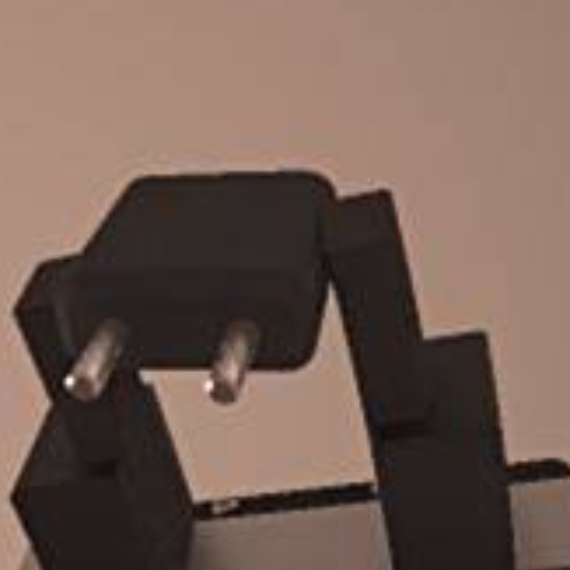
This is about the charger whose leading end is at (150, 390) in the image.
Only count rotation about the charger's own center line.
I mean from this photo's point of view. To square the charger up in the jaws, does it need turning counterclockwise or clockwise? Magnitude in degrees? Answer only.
10° counterclockwise
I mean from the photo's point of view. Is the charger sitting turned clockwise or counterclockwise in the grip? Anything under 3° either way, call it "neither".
clockwise
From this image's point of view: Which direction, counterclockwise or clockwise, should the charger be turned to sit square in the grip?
counterclockwise
